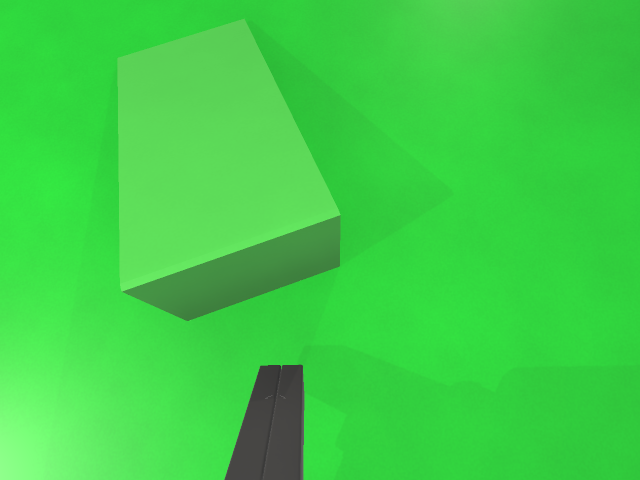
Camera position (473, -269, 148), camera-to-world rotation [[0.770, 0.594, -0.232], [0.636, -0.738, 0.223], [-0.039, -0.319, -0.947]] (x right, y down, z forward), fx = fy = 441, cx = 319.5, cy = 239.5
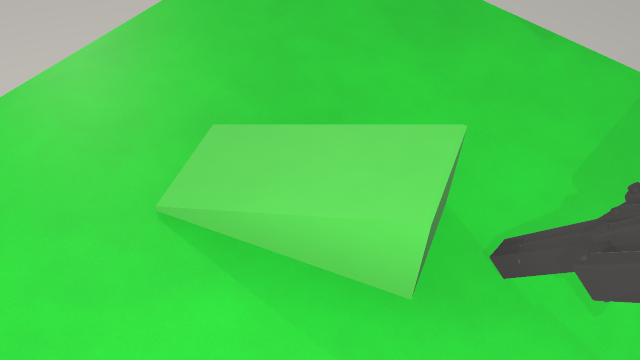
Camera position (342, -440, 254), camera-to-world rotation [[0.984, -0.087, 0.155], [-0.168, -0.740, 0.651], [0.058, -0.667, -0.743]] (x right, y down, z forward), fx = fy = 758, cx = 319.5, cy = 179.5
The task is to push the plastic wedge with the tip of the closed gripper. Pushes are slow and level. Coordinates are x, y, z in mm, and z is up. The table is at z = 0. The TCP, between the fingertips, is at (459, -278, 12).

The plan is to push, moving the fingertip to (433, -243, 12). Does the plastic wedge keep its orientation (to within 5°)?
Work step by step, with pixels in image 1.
The push goes from (282, 380) to (293, 240).
In image 1, it goes mostly up.
The center of mass is at (221, 172). Projected to the push's height, it's at (224, 178).
The push's line passes right of the center of mass.
Pushing up, right of the center of mass, turns it counterclockwise.
Answer: No.
